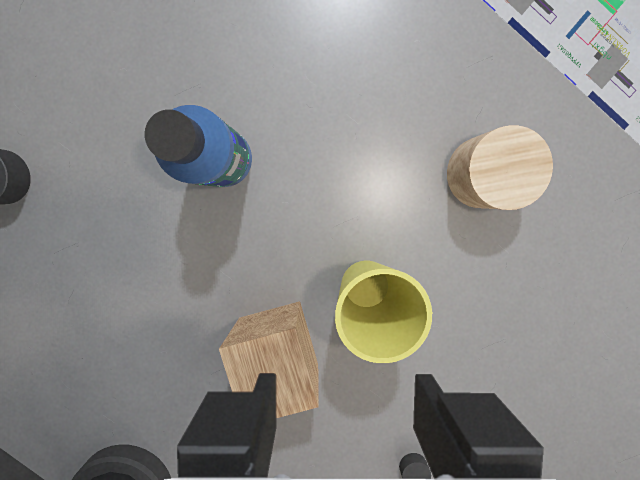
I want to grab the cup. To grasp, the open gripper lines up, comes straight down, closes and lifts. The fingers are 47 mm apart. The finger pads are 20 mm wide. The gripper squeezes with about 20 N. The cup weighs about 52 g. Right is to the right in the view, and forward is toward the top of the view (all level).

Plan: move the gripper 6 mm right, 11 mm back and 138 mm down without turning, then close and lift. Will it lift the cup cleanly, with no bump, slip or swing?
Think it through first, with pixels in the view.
Open fingertips: [305, 313] and [372, 313]
Their height above the table: 77 mm
Way in: clear.
The fingers overlap it by 16 mm from their tips.
Width at the pads: 7 mm
Once gripped, the pads press on it about 5° from head-on.
Weight: about 52 g
Center of mass: [373, 298], 29 mm horizontally from the middle of where it's gripped
The pads can hold that.
Answer: Yes

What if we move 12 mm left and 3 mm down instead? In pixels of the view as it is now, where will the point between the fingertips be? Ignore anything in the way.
[310, 395]
